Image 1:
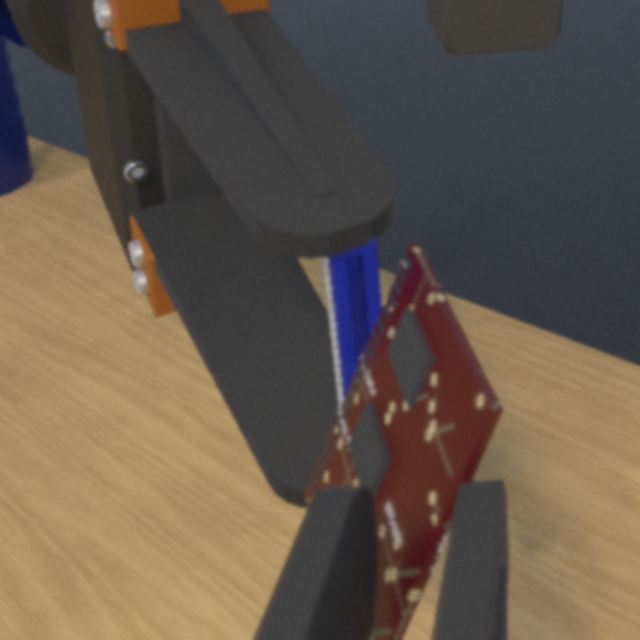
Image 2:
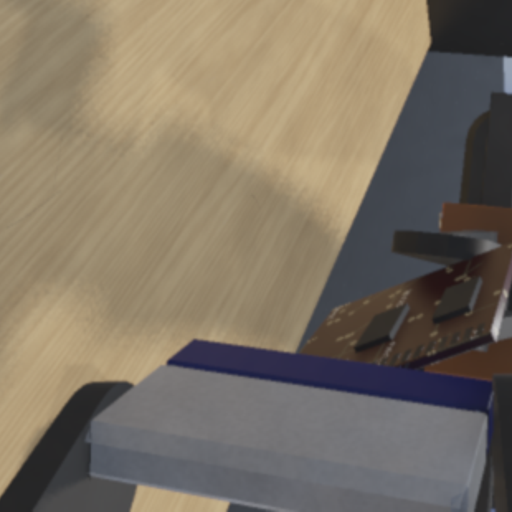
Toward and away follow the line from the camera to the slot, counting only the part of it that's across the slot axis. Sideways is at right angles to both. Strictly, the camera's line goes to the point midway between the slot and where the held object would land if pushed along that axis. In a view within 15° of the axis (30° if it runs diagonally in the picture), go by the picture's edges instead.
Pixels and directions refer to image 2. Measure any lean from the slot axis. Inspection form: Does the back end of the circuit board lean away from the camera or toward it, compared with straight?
The back end leans 2° toward the camera.
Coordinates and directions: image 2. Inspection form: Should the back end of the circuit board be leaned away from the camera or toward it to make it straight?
The back end should be leaned 2° away from the camera.
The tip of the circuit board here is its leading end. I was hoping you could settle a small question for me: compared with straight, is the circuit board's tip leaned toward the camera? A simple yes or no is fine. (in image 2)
No
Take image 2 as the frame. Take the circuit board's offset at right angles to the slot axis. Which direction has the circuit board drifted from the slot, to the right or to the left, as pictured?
It has drifted to the right.
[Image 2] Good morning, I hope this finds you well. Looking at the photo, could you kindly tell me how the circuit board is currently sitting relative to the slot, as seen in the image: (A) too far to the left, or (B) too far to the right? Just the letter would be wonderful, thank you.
B
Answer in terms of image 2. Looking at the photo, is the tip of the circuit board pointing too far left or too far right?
It's pointing too far right.
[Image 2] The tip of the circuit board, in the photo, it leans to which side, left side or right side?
right
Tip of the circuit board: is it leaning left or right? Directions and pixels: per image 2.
Right.
